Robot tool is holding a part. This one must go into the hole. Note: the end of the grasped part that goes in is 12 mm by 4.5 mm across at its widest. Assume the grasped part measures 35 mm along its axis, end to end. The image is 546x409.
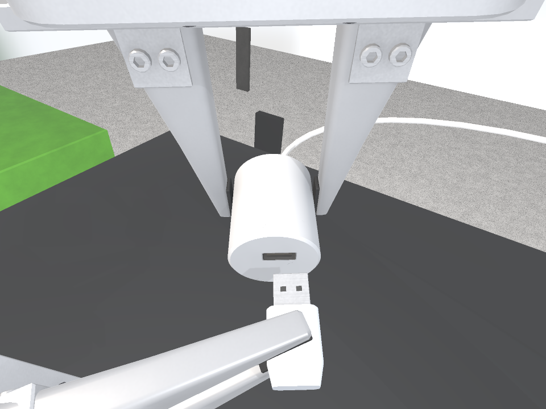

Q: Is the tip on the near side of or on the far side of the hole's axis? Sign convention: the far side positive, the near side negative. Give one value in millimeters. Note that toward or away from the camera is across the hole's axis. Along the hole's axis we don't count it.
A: -2.8
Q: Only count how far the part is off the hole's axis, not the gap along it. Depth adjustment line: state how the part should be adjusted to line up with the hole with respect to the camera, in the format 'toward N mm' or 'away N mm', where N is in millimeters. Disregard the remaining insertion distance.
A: away 2.8 mm
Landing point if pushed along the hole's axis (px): (289, 252)
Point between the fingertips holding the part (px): (307, 331)
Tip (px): (290, 275)
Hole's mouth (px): (279, 256)
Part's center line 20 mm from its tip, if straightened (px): (293, 334)
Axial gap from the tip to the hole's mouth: 9.7 mm
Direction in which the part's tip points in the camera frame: [-0.02, -0.79, 0.61]
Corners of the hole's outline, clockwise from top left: (262, 253), (296, 252), (295, 259), (263, 260)
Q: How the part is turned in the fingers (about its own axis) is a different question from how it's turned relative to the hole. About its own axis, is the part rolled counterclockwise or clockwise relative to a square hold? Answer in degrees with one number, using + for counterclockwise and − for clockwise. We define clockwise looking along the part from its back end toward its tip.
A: -4.3
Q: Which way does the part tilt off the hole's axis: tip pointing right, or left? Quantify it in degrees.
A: Right, 0.1 degrees
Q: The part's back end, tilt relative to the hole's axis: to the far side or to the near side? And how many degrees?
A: Far side, 2.4 degrees
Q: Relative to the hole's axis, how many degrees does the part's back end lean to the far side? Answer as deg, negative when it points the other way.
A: 2.4
